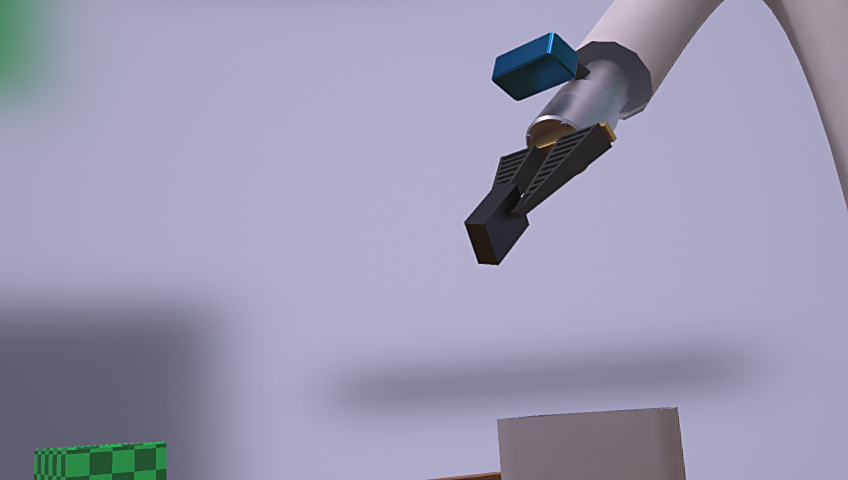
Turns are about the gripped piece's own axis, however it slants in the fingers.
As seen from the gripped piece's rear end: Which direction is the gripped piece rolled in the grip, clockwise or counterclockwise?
counterclockwise

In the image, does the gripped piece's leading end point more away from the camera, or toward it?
toward
